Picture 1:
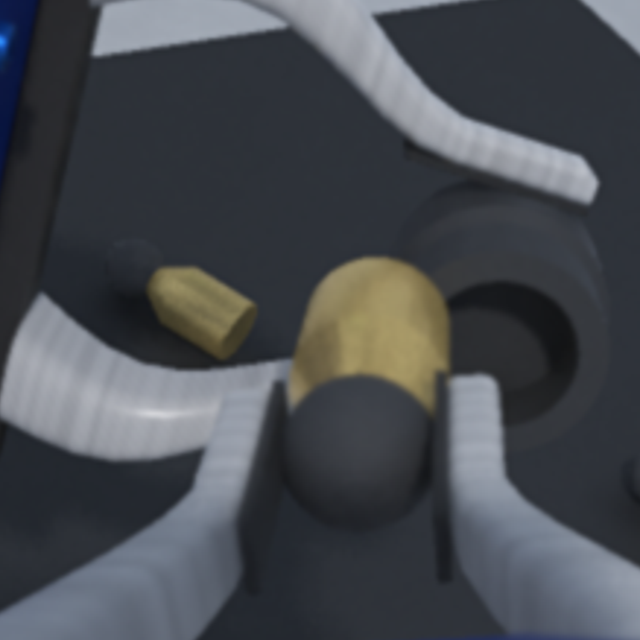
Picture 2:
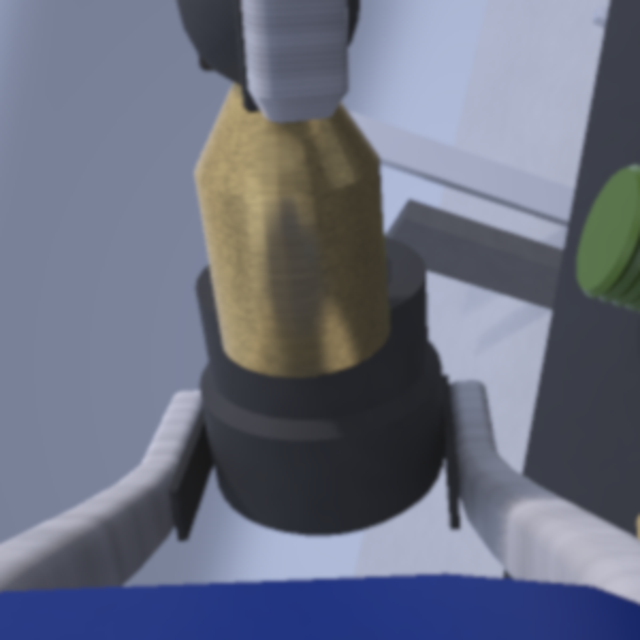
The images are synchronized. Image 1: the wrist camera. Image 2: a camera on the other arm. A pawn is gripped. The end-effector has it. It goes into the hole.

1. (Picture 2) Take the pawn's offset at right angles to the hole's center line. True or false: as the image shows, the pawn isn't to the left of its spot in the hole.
False

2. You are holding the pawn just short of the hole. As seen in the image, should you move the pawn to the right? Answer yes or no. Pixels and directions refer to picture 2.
Yes

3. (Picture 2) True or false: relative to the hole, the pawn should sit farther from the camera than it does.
True
